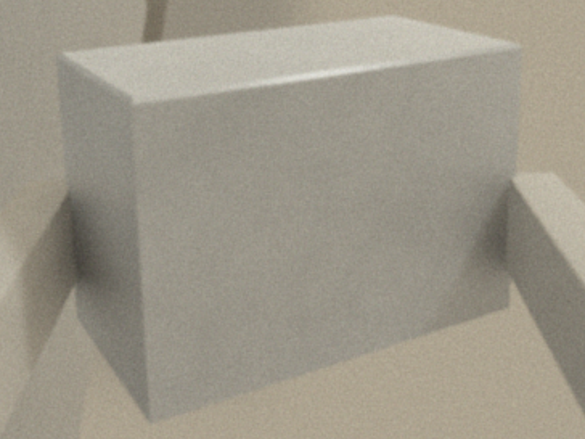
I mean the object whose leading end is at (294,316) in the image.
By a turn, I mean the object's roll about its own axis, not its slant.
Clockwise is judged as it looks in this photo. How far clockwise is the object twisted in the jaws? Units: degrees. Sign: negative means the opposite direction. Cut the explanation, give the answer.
-29
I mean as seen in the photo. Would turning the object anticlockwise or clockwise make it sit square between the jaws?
clockwise
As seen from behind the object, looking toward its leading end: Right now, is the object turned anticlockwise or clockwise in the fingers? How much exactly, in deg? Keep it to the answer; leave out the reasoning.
29° anticlockwise
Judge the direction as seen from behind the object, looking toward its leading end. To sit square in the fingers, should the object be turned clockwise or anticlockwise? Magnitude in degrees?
29° clockwise
